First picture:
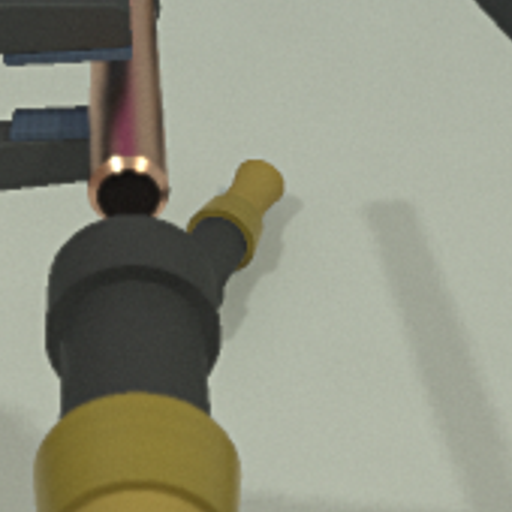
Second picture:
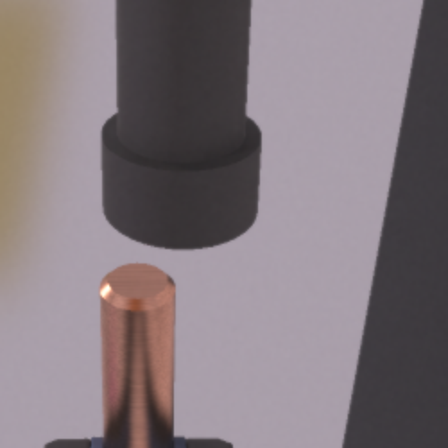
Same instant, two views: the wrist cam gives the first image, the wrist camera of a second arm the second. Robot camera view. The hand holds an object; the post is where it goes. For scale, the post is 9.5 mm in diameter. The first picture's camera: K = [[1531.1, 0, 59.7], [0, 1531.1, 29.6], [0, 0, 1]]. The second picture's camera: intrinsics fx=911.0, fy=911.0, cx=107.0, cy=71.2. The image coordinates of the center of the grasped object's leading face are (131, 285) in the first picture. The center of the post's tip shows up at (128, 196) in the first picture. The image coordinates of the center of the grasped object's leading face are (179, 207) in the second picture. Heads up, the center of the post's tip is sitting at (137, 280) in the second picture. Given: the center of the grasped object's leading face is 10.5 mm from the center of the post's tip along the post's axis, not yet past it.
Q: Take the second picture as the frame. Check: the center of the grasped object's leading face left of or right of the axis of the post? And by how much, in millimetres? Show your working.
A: Leading end at (179, 207), post at (137, 280)
Gap along the axis ≈ 10.5 mm
Pushed straight on, it lands at (178, 280)
Its miss has a component of 40.8 px right
Scale that way ≈ 8.05 px/mm
Offset = 40.8 / 8.05 = 5.1 mm
Answer: Right, 5.1 mm
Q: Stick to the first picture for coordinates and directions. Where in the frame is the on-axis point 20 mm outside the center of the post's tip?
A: (131, 296)
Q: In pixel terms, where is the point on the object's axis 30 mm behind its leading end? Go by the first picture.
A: (136, 468)
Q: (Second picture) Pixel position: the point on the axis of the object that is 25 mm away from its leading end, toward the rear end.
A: (183, 10)
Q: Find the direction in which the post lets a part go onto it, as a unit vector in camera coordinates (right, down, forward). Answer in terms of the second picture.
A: [0.02, 0.92, 0.39]
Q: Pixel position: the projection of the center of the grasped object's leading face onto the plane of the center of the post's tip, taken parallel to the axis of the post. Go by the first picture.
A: (129, 234)
